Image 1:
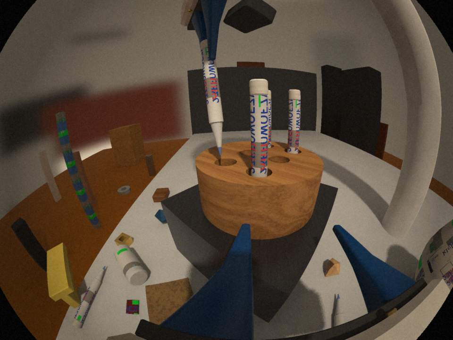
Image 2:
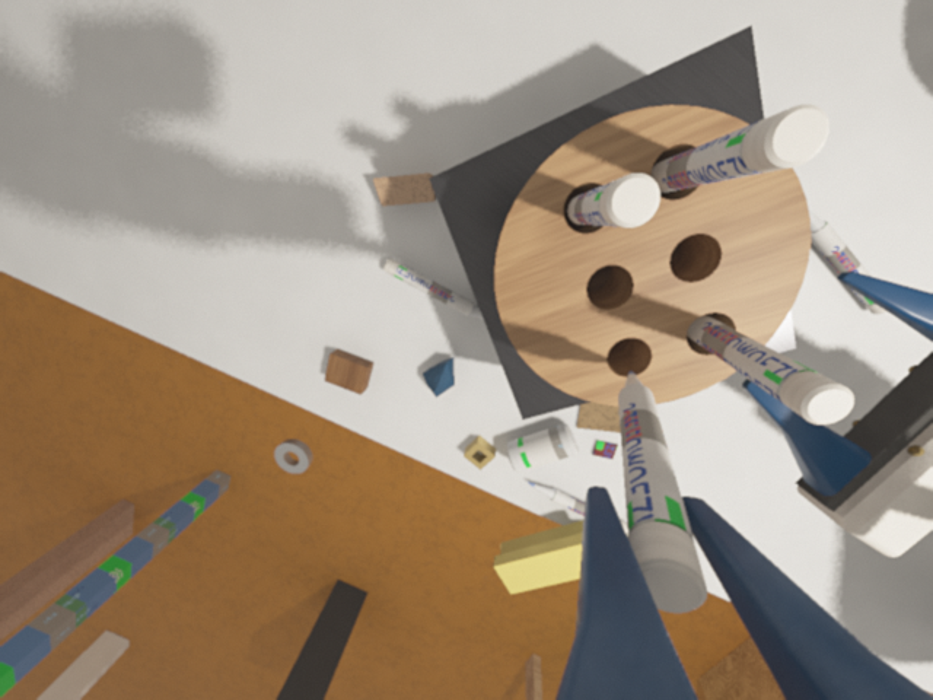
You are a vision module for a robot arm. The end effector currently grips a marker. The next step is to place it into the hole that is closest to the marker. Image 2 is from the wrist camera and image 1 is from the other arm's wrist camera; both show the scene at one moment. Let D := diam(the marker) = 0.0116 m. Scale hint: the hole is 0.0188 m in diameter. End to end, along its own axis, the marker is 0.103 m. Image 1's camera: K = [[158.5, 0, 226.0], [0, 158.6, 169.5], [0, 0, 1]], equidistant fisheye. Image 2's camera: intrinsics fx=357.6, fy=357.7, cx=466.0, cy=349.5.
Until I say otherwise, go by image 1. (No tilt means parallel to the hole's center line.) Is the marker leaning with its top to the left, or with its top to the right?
Top to the left
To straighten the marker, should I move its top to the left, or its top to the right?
Top to the right
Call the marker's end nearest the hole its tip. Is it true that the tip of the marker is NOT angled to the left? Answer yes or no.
yes
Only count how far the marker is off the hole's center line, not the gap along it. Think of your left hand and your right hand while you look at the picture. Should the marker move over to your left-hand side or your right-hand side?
It should move over to the right-hand side.
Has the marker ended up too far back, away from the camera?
No
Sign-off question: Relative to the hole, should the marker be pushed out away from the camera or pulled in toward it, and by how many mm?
Out away from the camera, 1.0 mm
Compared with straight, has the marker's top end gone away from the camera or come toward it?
Away
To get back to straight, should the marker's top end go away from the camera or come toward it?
Toward
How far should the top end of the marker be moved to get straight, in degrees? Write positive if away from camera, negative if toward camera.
-11°
